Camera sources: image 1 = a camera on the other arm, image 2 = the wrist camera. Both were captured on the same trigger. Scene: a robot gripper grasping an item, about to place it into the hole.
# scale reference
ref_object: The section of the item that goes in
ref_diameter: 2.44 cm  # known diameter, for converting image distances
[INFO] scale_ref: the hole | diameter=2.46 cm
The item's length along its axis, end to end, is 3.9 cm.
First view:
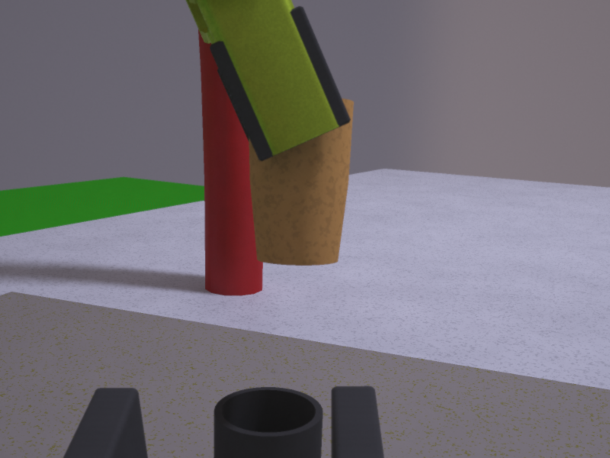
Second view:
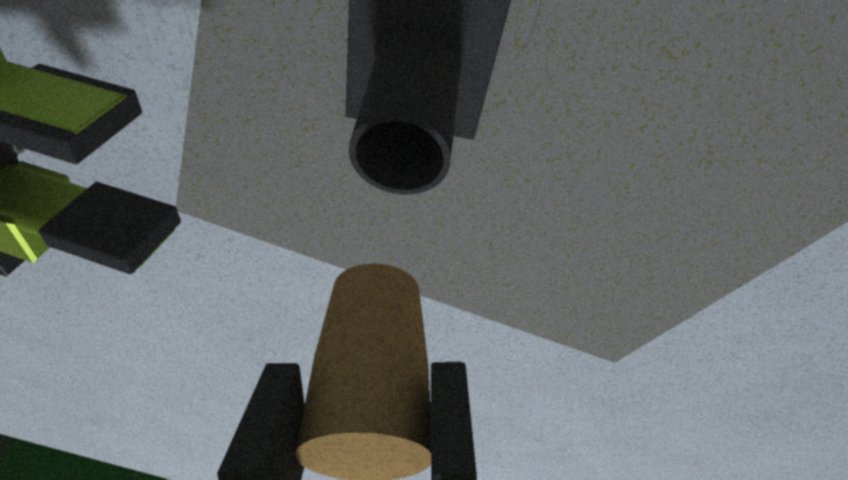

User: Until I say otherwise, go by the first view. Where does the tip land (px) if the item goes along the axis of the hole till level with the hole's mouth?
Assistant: (292, 410)
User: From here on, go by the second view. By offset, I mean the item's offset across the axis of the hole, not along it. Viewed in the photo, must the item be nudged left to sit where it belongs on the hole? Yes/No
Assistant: Yes
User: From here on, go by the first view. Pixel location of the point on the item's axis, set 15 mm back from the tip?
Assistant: (298, 199)
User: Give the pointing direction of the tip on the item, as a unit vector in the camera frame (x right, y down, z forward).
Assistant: [-0.02, 1.00, 0.09]
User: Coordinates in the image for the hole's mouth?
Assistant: (268, 409)
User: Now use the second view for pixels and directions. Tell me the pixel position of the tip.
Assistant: (376, 290)
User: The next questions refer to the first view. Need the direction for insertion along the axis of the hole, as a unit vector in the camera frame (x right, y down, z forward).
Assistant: [-0.03, 0.98, 0.20]
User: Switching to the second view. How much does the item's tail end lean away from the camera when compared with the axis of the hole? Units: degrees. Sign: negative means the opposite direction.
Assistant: -1
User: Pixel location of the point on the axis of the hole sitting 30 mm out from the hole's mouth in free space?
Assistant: (382, 239)
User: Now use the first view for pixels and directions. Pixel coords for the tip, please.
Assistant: (297, 259)
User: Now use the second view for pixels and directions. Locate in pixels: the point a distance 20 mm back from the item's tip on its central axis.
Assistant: (371, 367)
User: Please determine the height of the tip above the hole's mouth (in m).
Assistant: 0.0405
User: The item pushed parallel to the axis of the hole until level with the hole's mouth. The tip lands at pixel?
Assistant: (399, 174)
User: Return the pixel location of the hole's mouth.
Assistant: (399, 157)
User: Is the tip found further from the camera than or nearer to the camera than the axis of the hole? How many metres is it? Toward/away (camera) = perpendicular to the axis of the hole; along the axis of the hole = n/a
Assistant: 0.0062 m further
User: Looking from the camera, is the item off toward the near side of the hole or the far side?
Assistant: Far side
